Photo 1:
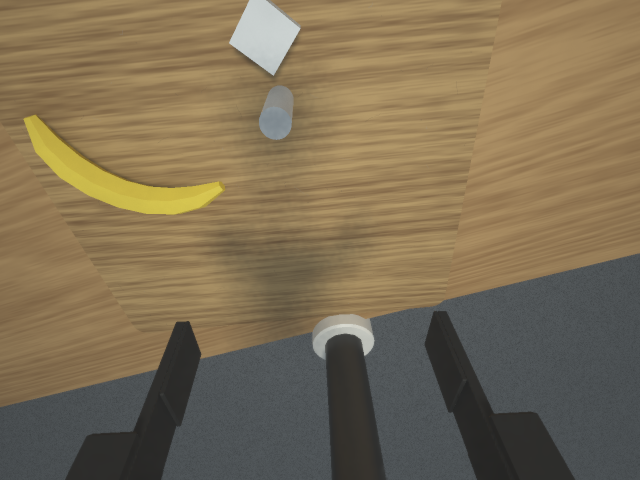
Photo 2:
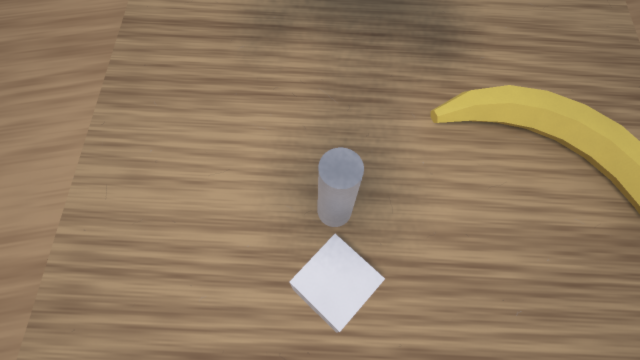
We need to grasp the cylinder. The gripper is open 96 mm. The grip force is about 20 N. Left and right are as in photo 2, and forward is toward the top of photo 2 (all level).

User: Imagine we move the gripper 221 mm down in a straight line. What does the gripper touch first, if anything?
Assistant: Nothing
